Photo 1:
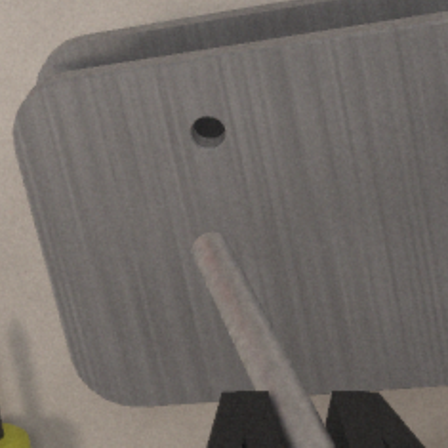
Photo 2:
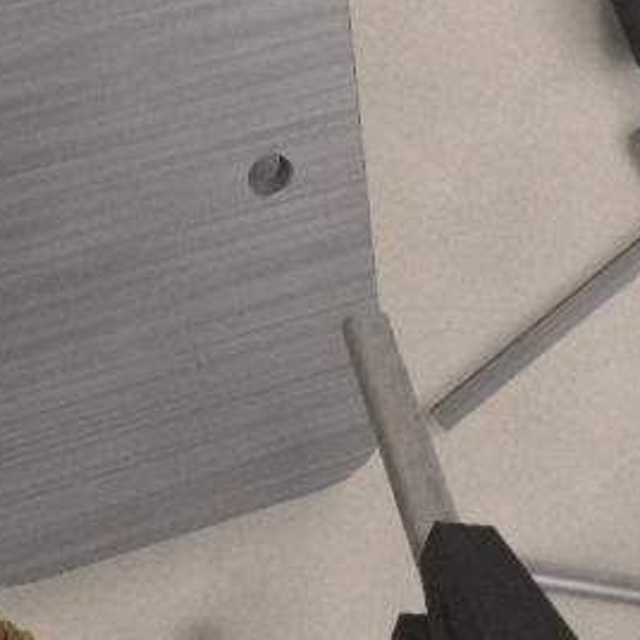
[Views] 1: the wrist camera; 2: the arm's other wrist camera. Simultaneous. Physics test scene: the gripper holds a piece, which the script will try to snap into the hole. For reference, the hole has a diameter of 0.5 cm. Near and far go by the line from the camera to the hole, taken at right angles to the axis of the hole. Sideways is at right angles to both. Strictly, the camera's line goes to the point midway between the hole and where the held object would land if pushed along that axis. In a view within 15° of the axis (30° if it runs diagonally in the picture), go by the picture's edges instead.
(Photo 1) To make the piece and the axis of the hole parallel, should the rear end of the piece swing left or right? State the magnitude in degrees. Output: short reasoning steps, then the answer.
Tip at (210, 247)
30 mm back along its center line: (304, 438)
If it were straight, that would be at (192, 413)
The difference has a component of 116.5 px right
At about 10.96 px/mm, that's 116.5 / 10.96 = 10.6 mm
Its rear end leans asin(10.6 / 30) = 21° that way, so its tip points left
So: Left, 21°

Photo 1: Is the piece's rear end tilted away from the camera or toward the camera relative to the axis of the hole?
Away

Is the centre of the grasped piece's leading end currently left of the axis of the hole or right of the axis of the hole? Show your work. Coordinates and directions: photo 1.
Tip at (210, 247), hole at (208, 133)
Gap along the axis ≈ 29.1 mm
Pushed straight in, it lands at (221, 144)
Its miss has a component of 13.9 px right
Scale that way ≈ 7.01 px/mm
Offset = 13.9 / 7.01 = 2.0 mm
So: Right

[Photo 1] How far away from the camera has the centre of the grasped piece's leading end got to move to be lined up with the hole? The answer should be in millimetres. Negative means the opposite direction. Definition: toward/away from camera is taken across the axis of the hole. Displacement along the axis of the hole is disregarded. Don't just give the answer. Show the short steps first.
Photo 1: tip at (210, 247), hole at (208, 133)
Photo 2: tip at (364, 324), hole at (270, 176)
Let g be the gap along the axis, d the offset away from photo 1's camera, and s the offset to the right in photo 1
s ≈ 2.0 mm
In photo 1 it looks 13.5 mm out along the axis: 0.42 g + 0.91 d - 0.01 s = 13.5
In photo 2 it looks 15.9 mm out along the axis: 0.54 g - 0.61 d + 0.58 s = 15.9
Solving: g = 29.0 mm, d = 1.5 mm
So: -1.5
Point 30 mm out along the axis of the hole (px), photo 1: (194, 238)
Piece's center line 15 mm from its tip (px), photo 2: (412, 465)
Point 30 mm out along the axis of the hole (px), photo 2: (387, 310)
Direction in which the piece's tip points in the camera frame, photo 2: [-0.12, -0.64, 0.76]
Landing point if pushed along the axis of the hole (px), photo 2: (255, 192)

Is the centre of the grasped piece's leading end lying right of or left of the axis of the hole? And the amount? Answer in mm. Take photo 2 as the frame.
Left, 2.4 mm

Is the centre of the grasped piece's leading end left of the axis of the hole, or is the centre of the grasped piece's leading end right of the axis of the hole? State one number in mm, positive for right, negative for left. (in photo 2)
-2.4
